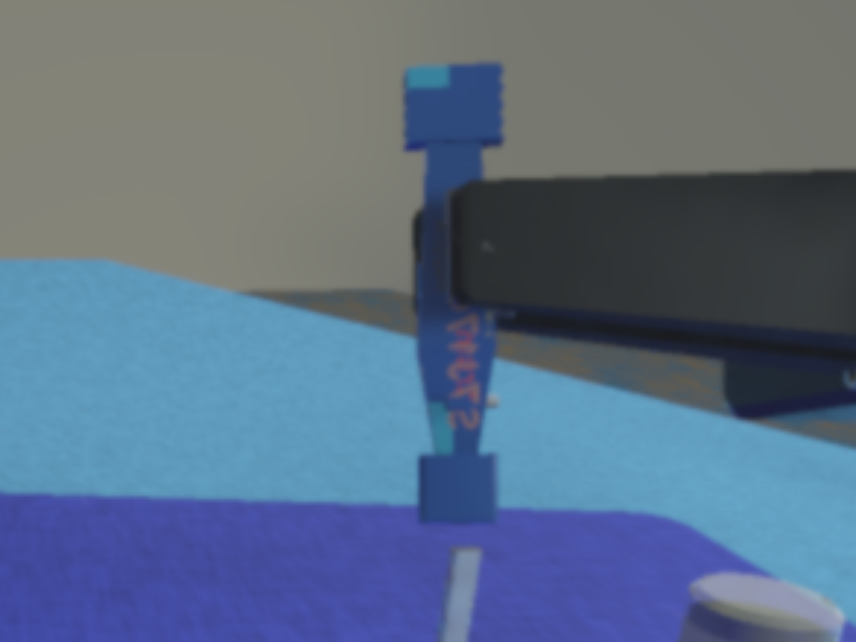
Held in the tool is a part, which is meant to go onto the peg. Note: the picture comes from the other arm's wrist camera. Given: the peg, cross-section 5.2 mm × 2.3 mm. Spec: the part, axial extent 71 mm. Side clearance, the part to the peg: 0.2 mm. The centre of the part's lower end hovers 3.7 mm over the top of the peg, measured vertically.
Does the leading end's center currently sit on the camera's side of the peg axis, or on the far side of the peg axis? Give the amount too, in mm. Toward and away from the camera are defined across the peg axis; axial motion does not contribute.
1 mm to the far side
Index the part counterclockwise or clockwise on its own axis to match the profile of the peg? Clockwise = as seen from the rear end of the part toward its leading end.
Counterclockwise
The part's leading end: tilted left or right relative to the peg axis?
Right
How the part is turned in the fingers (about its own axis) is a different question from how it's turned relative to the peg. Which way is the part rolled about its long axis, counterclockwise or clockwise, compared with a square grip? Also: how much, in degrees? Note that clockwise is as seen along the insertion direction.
22° clockwise
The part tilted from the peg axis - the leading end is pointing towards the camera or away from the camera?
Towards
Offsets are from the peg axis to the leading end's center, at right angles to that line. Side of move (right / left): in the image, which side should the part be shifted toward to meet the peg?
Right
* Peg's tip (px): [465, 549]
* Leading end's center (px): [457, 523]
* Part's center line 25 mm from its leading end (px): [455, 362]
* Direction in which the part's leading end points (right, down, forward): [0.01, 1.00, 0.00]
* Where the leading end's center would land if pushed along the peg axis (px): [453, 545]
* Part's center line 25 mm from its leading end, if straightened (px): [481, 364]
